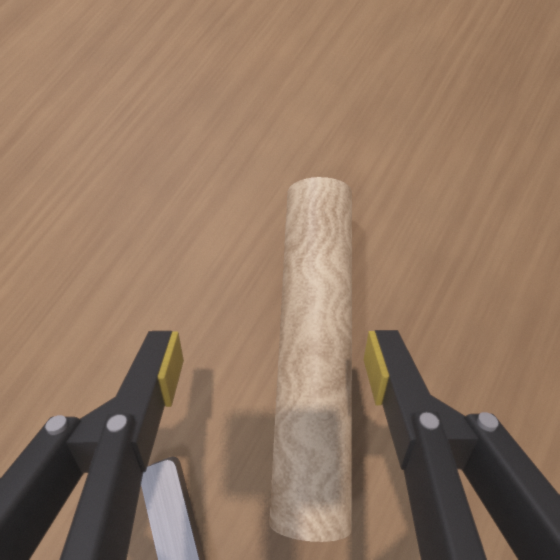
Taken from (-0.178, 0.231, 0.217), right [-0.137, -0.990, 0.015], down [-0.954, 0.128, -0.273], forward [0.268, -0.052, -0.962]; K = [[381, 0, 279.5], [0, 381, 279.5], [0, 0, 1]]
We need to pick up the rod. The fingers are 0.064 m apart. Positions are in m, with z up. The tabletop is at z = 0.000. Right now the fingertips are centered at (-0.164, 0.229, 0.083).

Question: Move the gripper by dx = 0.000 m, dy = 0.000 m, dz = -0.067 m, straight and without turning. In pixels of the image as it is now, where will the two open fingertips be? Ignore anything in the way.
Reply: (212, 359) and (335, 359)

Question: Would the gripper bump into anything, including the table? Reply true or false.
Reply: true
